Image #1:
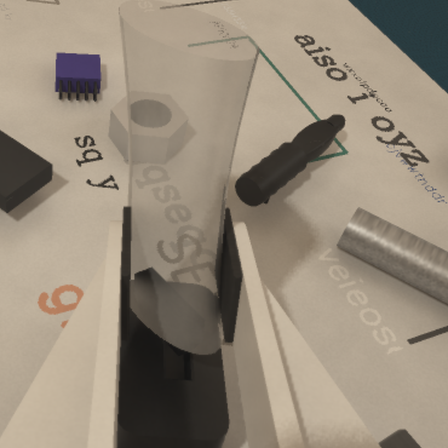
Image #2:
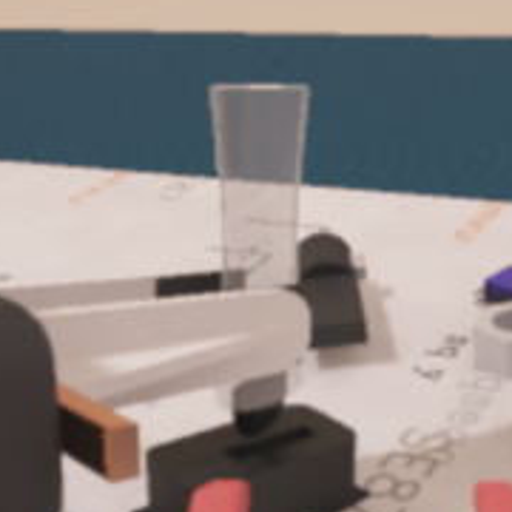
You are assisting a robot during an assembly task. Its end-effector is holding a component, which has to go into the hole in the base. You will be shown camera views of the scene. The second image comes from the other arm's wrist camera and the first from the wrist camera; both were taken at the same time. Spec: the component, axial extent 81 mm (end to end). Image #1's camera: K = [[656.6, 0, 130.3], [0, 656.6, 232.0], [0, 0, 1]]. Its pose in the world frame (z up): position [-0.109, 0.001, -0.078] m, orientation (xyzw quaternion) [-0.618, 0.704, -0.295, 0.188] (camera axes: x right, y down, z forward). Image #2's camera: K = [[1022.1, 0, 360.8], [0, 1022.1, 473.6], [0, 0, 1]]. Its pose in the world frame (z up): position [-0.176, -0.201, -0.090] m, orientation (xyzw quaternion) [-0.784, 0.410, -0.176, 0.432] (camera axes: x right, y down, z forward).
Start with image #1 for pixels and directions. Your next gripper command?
Tilt the component's tail end 6 deg right and 3 deg closer to the camera, pivoting on its leading end. Turn it 32 deg clockwise, as seen from its tail end. Shift the component 3.4 mm right and 1.2 mm farther from the camera. Then push it straight in.

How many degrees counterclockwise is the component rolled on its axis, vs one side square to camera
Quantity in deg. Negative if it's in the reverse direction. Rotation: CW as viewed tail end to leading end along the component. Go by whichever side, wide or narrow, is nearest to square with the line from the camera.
+36

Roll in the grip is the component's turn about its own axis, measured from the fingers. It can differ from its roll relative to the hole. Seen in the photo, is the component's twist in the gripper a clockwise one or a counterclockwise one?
It's a counterclockwise twist.

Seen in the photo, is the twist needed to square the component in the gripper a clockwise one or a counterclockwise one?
It's a clockwise twist.
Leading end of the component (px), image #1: (166, 332)
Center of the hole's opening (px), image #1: (177, 340)
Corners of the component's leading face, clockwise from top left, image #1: (141, 315), (154, 310), (191, 350), (178, 356)
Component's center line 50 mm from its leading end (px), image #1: (175, 166)
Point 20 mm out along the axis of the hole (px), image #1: (189, 287)
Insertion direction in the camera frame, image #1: [-0.10, 0.76, 0.64]
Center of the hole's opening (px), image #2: (270, 441)
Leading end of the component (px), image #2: (260, 425)
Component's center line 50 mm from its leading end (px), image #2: (261, 225)
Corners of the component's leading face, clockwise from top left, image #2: (239, 435), (265, 414), (280, 416), (254, 437)
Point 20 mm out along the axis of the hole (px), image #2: (270, 369)
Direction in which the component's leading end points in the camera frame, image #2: [-0.04, 0.93, 0.37]
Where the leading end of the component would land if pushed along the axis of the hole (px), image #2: (260, 437)
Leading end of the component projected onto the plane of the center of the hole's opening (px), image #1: (164, 340)
